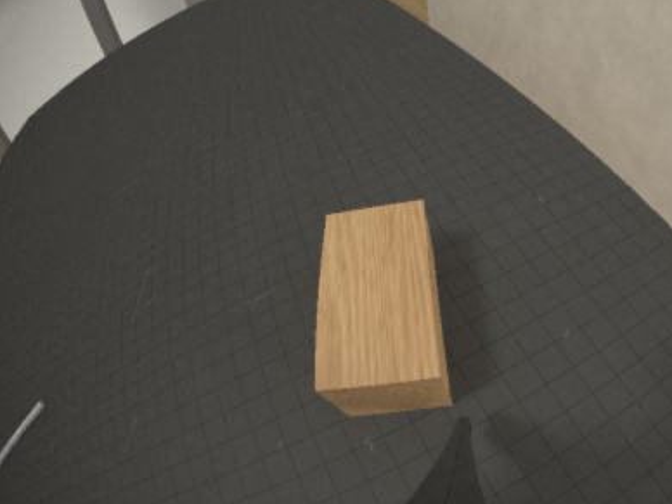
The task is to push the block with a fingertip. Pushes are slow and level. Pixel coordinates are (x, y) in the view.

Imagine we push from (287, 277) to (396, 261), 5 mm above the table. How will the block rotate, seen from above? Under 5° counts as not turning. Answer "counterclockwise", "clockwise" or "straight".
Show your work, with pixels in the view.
In the view, it goes mostly right.
The center of mass is at (384, 307). Projected to the push's height, it's at (391, 322).
The push's line passes above the center of mass.
Pushing right, above the center of mass, turns it clockwise.
Answer: clockwise
